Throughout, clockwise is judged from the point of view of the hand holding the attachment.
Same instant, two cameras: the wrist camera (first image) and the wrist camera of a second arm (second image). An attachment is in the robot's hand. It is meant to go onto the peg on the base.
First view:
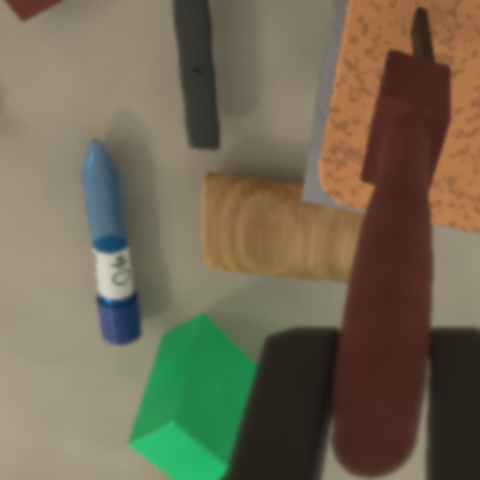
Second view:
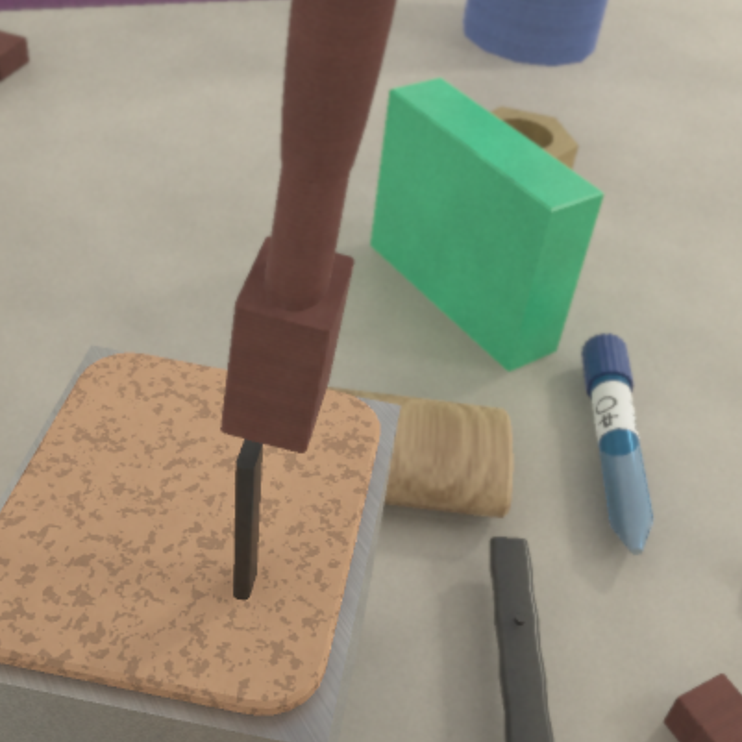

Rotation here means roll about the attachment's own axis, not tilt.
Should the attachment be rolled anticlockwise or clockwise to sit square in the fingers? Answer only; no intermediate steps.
anticlockwise
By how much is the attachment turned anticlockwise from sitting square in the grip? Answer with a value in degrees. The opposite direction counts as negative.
-16.3
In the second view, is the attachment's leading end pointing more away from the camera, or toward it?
away
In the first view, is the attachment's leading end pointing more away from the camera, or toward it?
away
